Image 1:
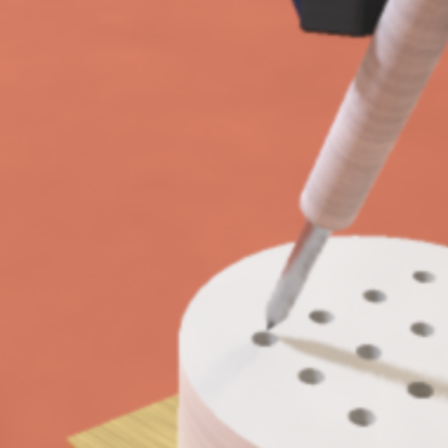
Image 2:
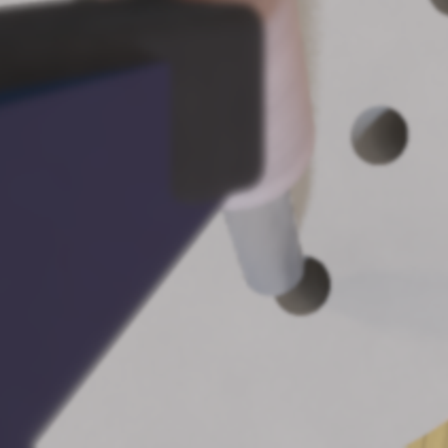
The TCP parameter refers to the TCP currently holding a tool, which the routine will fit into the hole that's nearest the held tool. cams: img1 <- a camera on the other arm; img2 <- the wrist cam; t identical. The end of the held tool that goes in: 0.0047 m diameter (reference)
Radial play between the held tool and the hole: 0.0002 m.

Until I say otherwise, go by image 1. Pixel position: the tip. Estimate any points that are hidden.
(268, 328)

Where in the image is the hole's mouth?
(264, 338)

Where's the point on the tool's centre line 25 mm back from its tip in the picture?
(302, 258)

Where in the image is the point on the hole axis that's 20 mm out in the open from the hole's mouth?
(270, 246)

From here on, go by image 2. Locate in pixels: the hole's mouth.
(301, 285)

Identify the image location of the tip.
(278, 287)

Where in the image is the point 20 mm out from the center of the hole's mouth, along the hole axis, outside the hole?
(186, 325)

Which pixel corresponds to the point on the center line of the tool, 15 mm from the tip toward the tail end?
(266, 241)

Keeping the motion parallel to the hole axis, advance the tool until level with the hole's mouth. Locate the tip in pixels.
(287, 284)

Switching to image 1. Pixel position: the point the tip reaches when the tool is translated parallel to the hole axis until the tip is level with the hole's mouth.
(267, 335)

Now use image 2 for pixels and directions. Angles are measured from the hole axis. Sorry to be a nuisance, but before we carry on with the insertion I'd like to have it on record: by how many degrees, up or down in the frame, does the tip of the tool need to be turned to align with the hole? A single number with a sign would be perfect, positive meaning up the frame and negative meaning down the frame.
+14°

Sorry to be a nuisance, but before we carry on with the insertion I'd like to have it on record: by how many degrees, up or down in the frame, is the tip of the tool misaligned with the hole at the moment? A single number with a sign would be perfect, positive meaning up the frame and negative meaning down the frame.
-14°

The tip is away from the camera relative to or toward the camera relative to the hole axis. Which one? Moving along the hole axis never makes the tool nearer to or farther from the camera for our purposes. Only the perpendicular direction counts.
away

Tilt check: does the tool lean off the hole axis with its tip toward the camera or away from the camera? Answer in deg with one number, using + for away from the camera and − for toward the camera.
25

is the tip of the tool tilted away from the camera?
yes

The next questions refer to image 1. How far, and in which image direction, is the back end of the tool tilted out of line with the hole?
12° to the right

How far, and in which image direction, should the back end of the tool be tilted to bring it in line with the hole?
12° to the left
